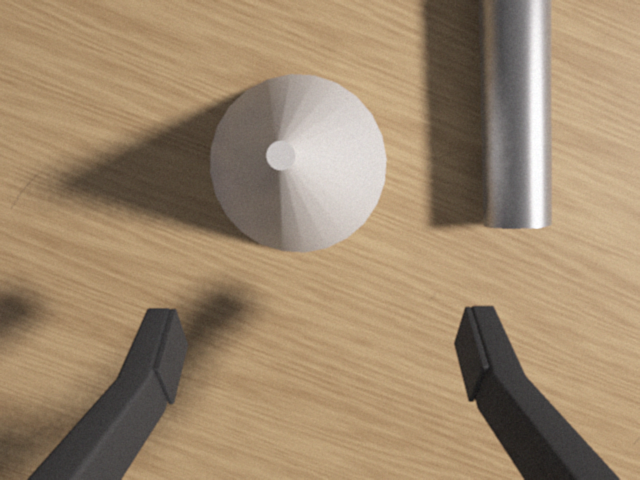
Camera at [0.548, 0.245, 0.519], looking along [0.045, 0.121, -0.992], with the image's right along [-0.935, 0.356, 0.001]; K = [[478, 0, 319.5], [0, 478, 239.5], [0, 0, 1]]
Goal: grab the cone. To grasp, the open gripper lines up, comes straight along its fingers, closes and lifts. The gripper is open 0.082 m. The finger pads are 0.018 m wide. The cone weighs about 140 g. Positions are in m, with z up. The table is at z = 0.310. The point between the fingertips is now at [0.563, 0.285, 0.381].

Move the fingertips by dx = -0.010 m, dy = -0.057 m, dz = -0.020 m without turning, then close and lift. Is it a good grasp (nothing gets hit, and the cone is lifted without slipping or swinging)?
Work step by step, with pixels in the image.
Open fingertips: [159, 137] and [413, 135]
Their height above the table: 0.051 m
Way in: clear.
The fingers overlap it by 0.036 m from their tips.
Width at the pads: 0.040 m
Once gripped, the pads press on it about 20° from head-on.
Weight: about 140 g
Center of mass: [295, 163]
The pads can hold that.
Answer: Yes.

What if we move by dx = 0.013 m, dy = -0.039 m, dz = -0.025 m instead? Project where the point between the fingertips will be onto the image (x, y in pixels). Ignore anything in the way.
[243, 212]

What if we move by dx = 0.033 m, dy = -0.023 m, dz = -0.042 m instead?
[219, 268]

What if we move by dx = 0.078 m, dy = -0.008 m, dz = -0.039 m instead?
[124, 346]

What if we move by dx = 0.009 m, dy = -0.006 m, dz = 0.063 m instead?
[258, 426]

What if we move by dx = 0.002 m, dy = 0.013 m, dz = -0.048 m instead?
[326, 320]

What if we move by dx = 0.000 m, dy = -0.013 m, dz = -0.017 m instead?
[306, 274]

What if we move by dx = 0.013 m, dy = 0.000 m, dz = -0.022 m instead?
[284, 319]

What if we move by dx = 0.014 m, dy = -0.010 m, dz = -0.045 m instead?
[278, 279]
